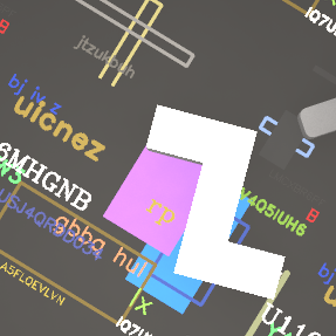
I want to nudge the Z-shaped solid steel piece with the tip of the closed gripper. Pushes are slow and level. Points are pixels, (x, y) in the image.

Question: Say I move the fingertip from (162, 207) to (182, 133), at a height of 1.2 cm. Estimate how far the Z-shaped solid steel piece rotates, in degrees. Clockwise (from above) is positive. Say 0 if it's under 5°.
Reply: 18
